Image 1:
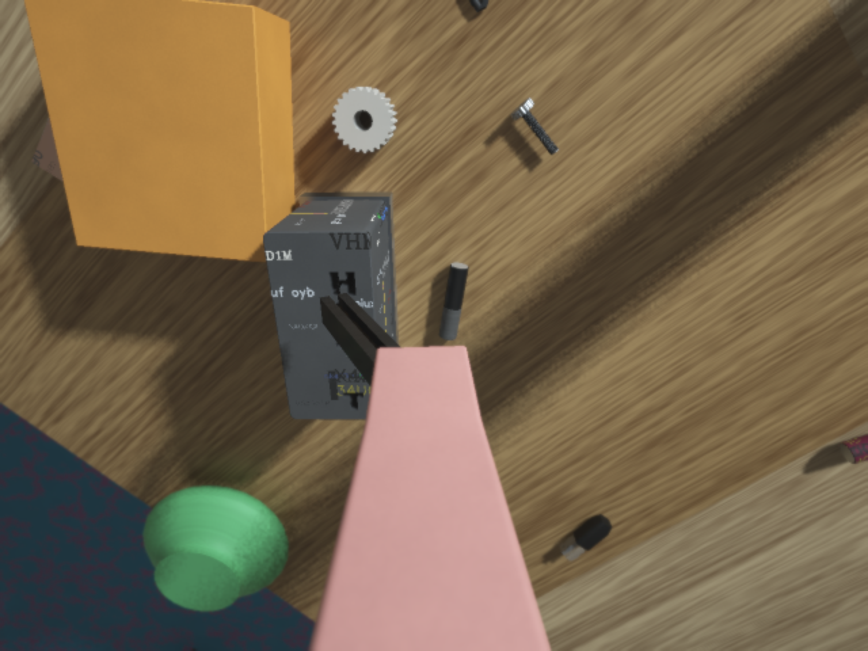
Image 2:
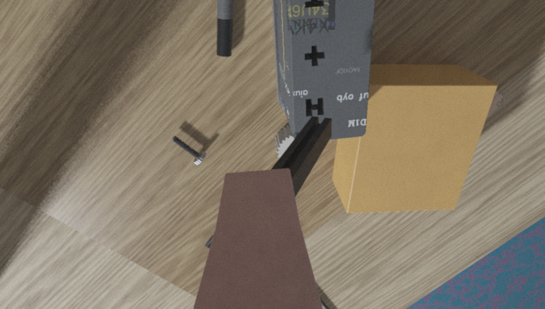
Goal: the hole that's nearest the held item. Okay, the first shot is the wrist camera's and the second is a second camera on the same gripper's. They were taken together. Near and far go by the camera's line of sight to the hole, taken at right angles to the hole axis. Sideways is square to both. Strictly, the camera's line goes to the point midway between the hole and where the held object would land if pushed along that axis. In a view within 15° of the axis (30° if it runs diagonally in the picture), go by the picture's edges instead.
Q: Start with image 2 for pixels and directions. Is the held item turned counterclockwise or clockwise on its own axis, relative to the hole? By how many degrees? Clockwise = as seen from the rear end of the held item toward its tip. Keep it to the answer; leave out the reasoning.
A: 0°

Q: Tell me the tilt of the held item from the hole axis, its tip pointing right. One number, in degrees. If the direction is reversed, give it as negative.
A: 26

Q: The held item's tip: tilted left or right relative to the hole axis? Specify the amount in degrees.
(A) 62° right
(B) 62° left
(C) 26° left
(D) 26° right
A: D
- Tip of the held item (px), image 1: (334, 307)
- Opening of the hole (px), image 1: (342, 283)
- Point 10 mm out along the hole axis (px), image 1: (338, 292)
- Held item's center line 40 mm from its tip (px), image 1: (374, 354)
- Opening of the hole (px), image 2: (315, 107)
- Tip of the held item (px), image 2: (321, 126)
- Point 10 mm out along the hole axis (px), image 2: (318, 114)
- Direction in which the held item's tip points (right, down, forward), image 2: [0.39, -0.47, 0.79]
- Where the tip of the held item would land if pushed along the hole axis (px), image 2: (312, 107)
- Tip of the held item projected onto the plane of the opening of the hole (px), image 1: (346, 283)
